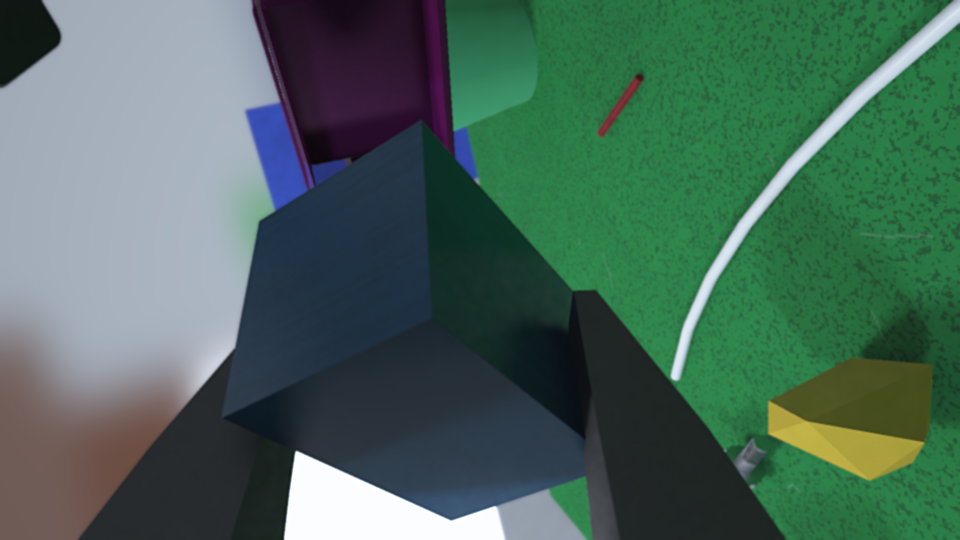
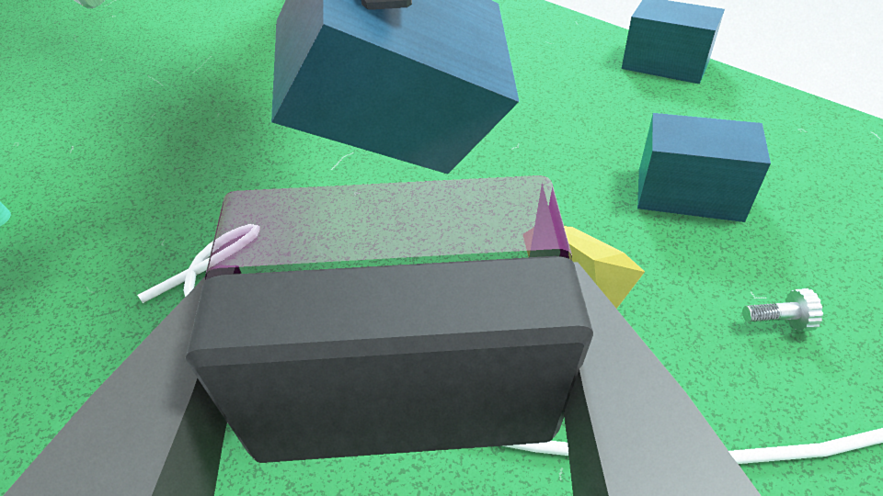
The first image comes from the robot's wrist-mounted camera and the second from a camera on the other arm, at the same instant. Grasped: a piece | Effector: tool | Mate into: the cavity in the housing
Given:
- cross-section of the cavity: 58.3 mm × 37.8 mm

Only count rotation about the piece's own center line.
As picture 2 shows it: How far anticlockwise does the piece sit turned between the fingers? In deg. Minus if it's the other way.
-31.3
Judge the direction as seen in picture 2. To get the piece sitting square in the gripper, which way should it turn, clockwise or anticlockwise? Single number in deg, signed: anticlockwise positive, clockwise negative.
31.3
